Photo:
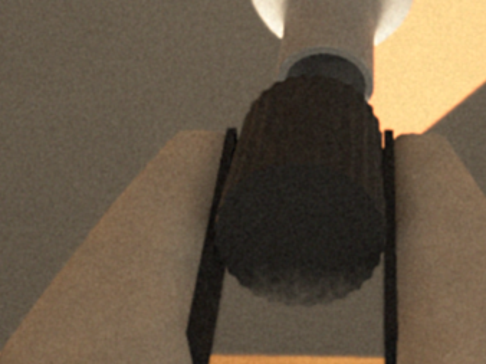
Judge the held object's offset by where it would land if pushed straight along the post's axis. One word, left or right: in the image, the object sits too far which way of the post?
left

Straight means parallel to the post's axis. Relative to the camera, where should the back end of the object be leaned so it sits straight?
Away from the camera

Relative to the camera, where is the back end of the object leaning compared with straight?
Toward the camera

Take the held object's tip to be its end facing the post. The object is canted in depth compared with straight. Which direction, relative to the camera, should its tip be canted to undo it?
Toward the camera
